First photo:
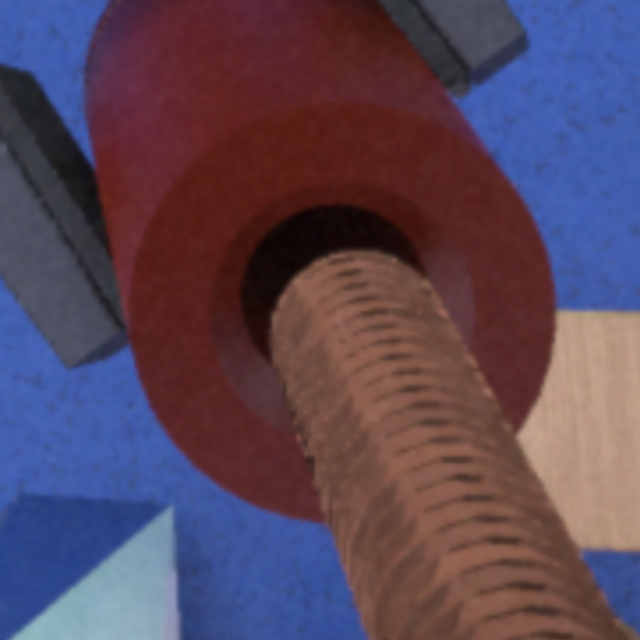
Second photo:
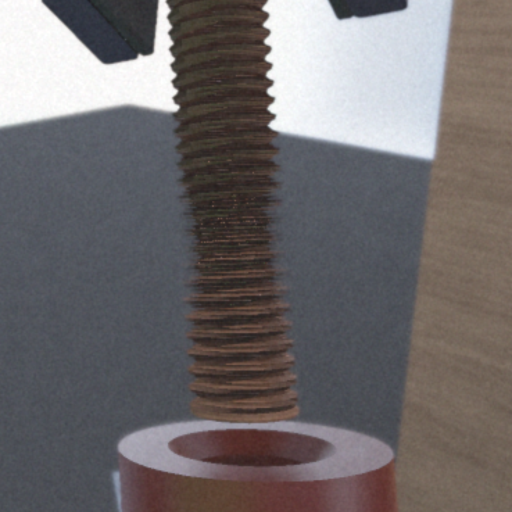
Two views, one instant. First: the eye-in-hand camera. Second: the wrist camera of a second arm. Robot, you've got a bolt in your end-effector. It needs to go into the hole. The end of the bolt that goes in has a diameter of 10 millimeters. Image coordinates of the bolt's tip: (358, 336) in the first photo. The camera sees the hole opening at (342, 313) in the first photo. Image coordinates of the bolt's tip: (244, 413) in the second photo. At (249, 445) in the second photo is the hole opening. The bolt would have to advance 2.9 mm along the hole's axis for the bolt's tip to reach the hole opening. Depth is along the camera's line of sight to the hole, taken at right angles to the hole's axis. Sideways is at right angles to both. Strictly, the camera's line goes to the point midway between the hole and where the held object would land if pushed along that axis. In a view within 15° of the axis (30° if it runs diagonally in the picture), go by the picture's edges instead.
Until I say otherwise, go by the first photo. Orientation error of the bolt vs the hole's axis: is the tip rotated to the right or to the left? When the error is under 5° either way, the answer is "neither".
neither

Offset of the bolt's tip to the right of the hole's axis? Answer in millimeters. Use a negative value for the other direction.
0
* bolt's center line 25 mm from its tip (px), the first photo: (479, 609)
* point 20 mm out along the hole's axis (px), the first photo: (426, 509)
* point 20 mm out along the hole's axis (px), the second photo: (235, 225)
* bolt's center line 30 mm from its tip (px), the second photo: (222, 91)
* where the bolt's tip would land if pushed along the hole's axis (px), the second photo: (246, 445)
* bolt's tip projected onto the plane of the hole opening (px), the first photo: (348, 313)
